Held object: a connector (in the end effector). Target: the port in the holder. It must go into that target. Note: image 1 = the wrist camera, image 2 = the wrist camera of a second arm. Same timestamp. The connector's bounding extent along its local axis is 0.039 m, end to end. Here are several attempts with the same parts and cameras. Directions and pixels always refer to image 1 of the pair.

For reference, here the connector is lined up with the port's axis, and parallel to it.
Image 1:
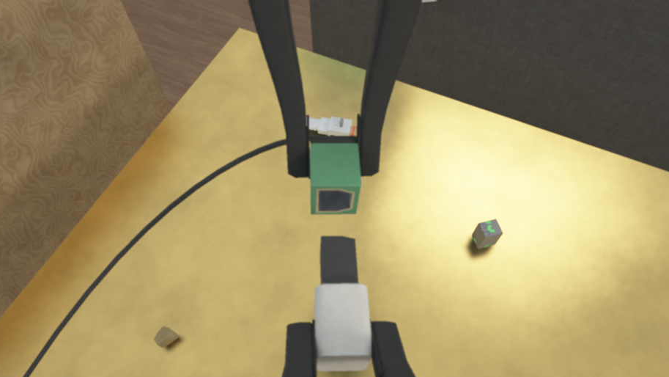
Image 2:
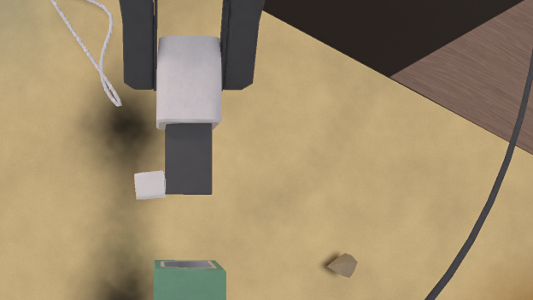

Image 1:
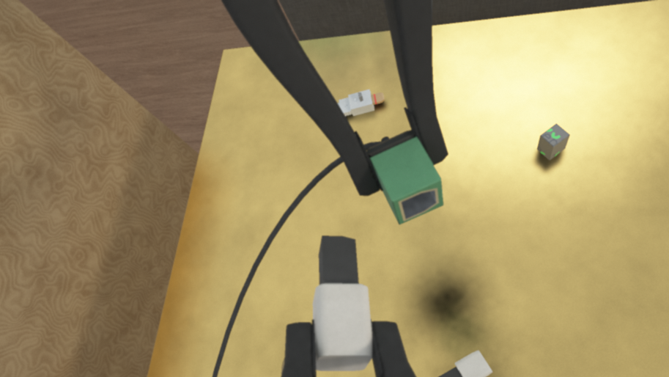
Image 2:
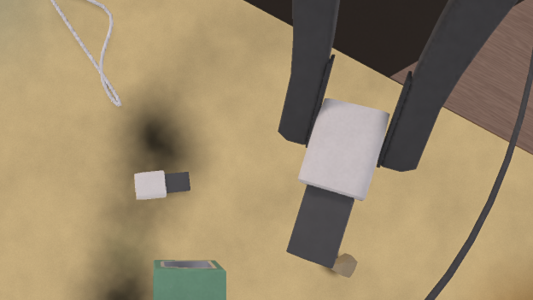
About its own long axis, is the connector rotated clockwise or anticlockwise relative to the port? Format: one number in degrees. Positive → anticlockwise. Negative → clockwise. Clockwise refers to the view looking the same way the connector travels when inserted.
-20.9
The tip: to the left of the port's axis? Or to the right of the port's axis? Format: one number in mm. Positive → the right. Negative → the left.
-31.3
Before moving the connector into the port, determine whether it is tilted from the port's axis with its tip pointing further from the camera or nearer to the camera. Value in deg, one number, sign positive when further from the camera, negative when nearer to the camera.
5.7

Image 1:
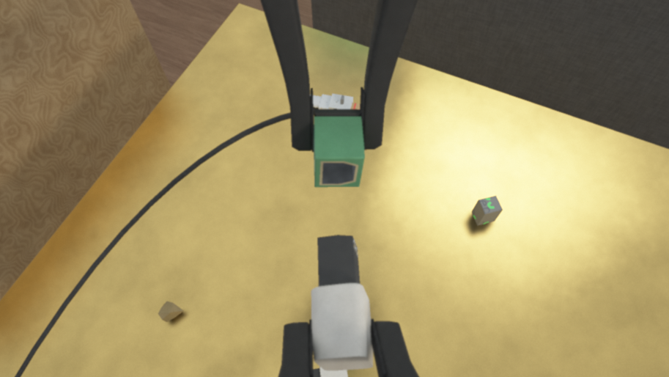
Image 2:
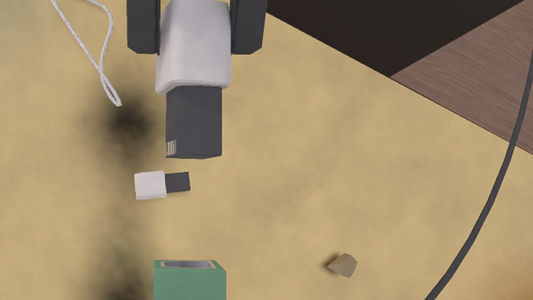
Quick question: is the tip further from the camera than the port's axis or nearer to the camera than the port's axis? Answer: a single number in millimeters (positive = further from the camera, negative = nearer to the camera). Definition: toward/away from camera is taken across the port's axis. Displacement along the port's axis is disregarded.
1.0
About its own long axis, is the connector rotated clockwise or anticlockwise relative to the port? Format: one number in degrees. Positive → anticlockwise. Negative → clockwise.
14.7
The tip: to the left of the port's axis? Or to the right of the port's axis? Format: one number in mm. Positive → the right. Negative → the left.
-1.3
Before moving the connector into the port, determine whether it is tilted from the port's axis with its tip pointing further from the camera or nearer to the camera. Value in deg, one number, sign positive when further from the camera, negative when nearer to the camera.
0.0

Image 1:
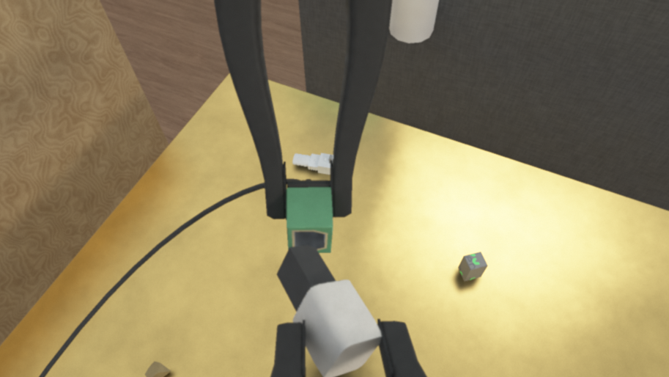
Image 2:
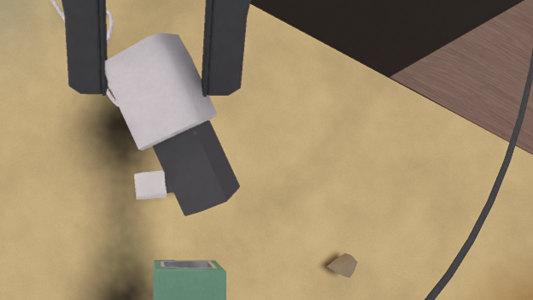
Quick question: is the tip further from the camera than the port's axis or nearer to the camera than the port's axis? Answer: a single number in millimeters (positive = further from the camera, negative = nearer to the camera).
-14.6
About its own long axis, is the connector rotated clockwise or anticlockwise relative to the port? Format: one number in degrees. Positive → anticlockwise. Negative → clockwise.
-24.1
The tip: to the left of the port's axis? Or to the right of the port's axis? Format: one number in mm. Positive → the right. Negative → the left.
-4.8
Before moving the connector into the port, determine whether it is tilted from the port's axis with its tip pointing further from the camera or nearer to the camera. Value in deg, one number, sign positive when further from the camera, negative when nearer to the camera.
4.7

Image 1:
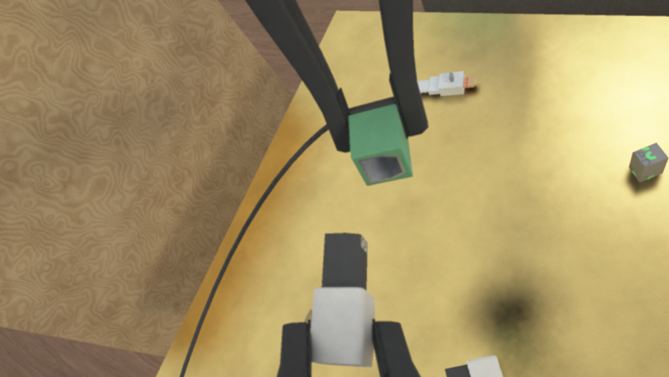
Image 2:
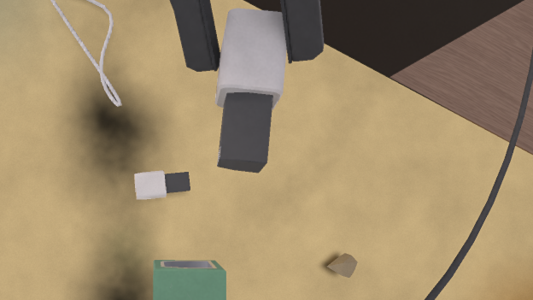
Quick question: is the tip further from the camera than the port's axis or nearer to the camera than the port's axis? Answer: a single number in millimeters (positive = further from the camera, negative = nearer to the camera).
2.4
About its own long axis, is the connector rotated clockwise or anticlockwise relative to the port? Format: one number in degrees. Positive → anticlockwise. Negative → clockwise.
-3.2
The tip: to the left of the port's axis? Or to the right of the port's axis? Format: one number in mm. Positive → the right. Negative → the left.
-13.5
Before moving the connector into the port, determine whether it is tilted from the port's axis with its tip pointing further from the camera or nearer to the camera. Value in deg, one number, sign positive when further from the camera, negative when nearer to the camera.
-8.8
